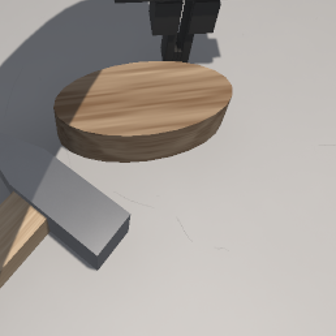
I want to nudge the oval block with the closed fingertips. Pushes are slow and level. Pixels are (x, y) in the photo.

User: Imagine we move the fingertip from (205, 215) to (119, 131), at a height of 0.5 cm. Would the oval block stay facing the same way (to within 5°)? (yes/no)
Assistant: no
